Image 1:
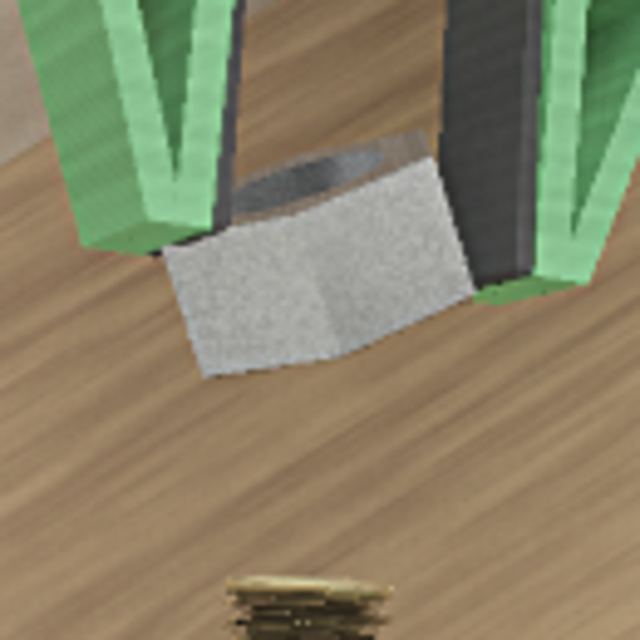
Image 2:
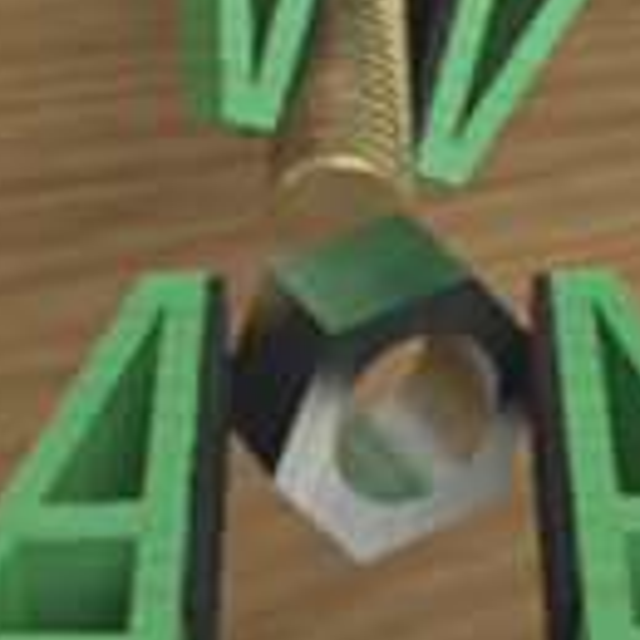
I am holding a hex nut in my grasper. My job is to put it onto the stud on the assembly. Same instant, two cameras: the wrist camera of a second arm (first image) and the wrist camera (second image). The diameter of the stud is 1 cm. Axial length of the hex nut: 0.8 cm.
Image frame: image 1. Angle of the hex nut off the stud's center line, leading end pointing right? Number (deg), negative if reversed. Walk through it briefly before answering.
Leading end at (338,320)
10 mm back along its center line: (287,159)
If it were straight, that would be at (346,154)
The difference has a component of 58.2 px left
At about 17.1 px/mm, that's 58.2 / 17.1 = 3.4 mm
Its tail end leans asin(3.4 / 10) = 20° that way, so its leading end points right
Final answer: 20
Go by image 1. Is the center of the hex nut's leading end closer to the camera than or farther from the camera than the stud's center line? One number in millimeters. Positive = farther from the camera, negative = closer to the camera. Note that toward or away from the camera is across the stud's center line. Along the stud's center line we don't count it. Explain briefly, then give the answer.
Image 1: leading end at (338,320), stud at (309,582)
Image 2: leading end at (348,345), stud at (339,214)
Let g be the gap along the axis, d the offset away from image 1's camera, and s the offset to the right in image 1
s ≈ 0.9 mm
In image 1 it looks 15.0 mm out along the axis: 1.0 g - 0.07 d = 15.0
In image 2 it looks 7.7 mm out along the axis: 0.7 g + 0.65 d - 0.28 s = 7.7
Solving: g = 14.7 mm, d = -3.6 mm
Final answer: -3.6
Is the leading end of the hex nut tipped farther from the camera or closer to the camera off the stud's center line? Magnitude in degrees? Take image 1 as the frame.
25° farther
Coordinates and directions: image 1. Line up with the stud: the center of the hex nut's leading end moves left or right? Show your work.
Leading end at (338,320), stud at (309,582)
Gap along the axis ≈ 14.8 mm
Pushed straight on, it lands at (326,578)
Its miss has a component of 16.6 px right
Scale that way ≈ 17.46 px/mm
Offset = 16.6 / 17.46 = 1.0 mm
Final answer: Left
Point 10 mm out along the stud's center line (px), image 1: (318,410)
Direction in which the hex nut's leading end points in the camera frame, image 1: [0.30, 0.94, 0.14]
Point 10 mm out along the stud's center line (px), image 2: (338,328)
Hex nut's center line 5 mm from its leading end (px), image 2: (388,388)
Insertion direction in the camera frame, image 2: [-0.01, -0.54, 0.84]
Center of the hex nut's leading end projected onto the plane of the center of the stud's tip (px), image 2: (349,173)
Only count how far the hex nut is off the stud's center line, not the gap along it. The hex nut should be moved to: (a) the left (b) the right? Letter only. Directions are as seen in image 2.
a
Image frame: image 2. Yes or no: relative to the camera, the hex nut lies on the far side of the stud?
No
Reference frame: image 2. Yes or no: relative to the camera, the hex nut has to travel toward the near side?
No
